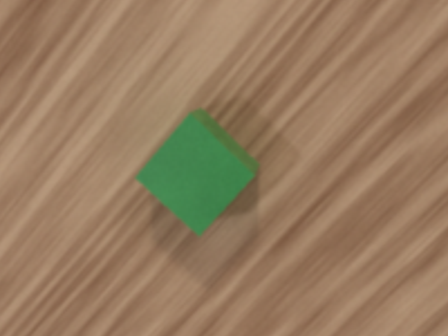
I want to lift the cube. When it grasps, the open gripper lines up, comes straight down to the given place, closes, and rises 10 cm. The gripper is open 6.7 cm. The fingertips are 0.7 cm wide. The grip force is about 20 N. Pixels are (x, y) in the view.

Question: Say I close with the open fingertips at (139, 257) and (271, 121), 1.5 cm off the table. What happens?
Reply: It's held firmly, and lifts cleanly.
